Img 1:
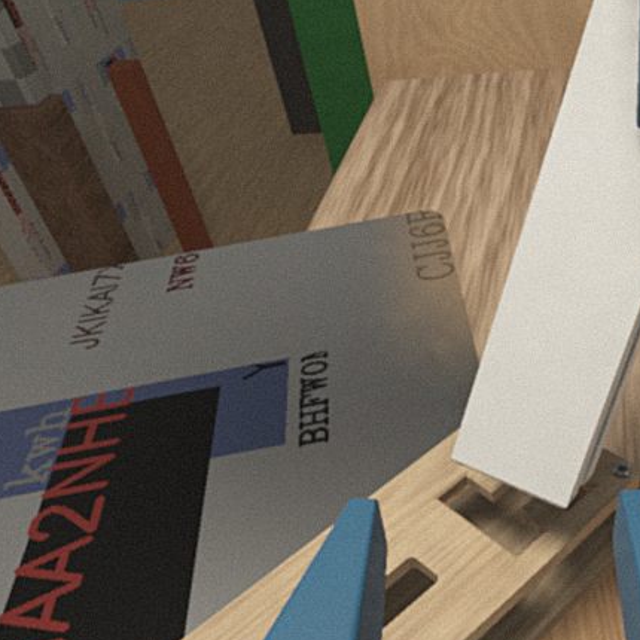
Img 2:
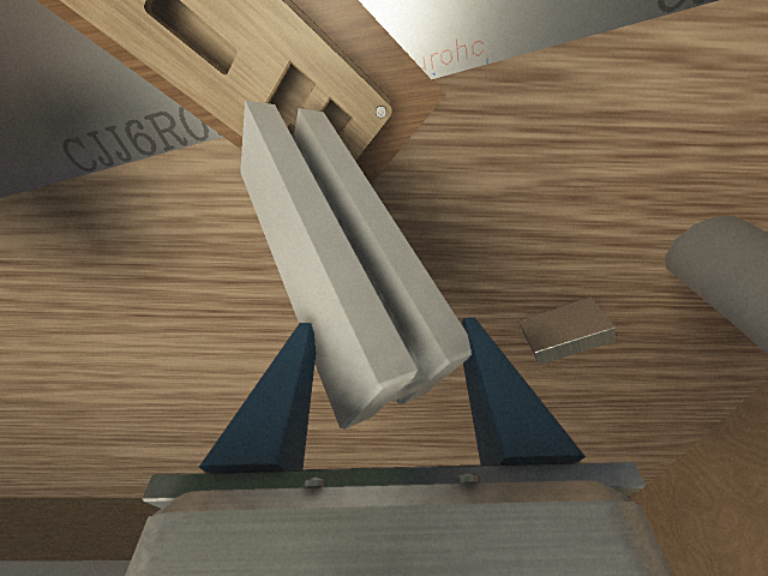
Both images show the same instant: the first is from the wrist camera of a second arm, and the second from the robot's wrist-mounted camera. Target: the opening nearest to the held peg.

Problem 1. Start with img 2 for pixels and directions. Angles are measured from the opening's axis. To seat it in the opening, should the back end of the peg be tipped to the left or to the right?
left
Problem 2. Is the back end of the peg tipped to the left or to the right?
right
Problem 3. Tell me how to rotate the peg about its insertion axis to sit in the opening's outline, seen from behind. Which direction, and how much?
Clockwise, 22 degrees
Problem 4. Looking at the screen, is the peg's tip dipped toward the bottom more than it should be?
No
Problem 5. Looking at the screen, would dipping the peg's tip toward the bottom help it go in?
Yes
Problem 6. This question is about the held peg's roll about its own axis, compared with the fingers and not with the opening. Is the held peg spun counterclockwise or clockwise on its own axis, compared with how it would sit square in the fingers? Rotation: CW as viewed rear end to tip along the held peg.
Clockwise
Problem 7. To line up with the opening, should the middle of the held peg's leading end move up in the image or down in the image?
Up
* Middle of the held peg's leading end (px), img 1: (524, 469)
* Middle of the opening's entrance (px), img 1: (514, 490)
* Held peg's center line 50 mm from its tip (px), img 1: (574, 325)
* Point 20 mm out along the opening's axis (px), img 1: (509, 451)
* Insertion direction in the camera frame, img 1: [0.11, 0.73, 0.68]
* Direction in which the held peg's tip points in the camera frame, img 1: [-0.29, 0.91, 0.30]
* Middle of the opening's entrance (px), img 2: (302, 122)
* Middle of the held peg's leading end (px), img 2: (280, 141)
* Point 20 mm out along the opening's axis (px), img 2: (295, 130)
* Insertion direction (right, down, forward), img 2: [-0.01, -0.60, 0.80]
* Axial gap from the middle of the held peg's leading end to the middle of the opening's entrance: 20.1 mm
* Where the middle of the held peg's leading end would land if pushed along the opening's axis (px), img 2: (288, 132)
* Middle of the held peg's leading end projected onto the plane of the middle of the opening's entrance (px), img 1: (529, 509)
